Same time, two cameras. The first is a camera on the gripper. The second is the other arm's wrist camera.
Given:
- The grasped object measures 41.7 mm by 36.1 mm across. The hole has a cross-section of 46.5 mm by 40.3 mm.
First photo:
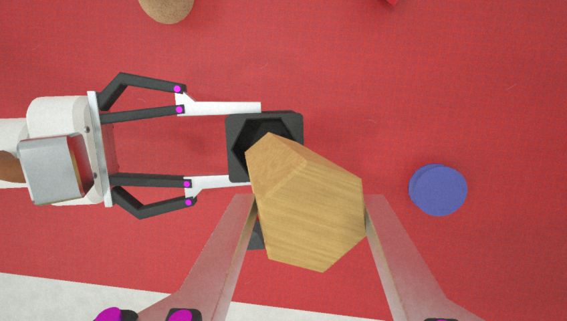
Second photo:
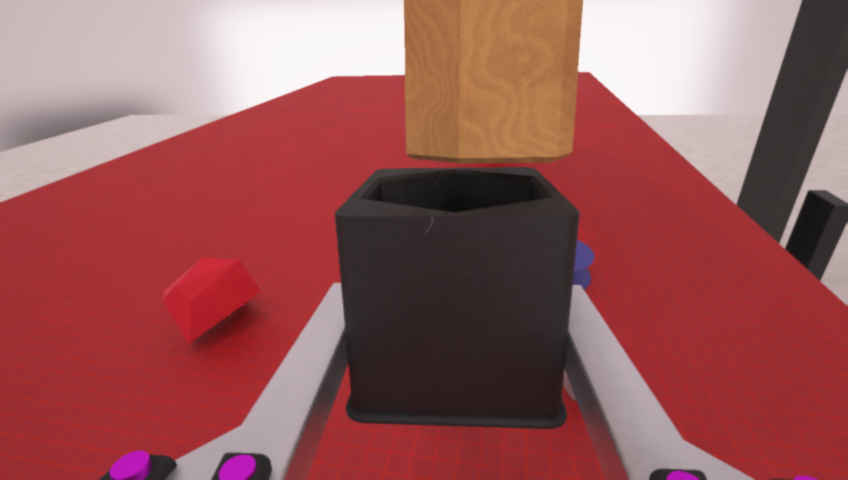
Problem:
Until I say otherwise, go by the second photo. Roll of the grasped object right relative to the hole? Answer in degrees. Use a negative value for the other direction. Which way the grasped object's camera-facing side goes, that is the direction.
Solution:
-22

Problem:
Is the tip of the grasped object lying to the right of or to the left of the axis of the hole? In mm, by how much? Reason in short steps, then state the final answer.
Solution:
Tip at [490, 157], hole at [454, 186]
Gap along the axis ≈ 6.1 mm
Pushed straight in, it lands at [489, 181]
Its miss has a component of 34.5 px right
Scale that way ≈ 4.04 px/mm
Offset = 34.5 / 4.04 = 8.5 mm
=> Right, 8.5 mm

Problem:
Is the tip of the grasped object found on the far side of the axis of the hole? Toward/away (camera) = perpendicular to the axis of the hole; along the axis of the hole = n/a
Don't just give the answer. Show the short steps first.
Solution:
Tip at [490, 157], hole at [454, 186]
Gap along the axis ≈ 6.1 mm
Pushed straight in, it lands at [489, 181]
Its miss has a component of 4.2 px to the far side
Scale that way ≈ 0.82 px/mm
Offset = 4.2 / 0.82 = 5.1 mm
=> Yes

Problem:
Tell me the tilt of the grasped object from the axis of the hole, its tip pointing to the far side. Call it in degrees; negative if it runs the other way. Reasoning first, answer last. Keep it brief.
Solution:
If it were straight, the grasped object would be seen about 82° from end-on
It's seen about 86° from end-on
Its tail end leans 86 - 82 = 4° to the far side, so its tip points to the near side
=> -4
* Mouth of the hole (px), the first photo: [265, 148]
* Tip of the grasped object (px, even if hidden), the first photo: [273, 161]
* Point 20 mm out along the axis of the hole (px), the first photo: [266, 152]
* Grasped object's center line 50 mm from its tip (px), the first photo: [286, 180]
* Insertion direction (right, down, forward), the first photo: [-0.09, -0.18, 0.98]
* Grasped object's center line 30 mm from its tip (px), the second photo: [493, 26]
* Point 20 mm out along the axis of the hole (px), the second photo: [454, 100]
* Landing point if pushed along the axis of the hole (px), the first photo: [273, 160]
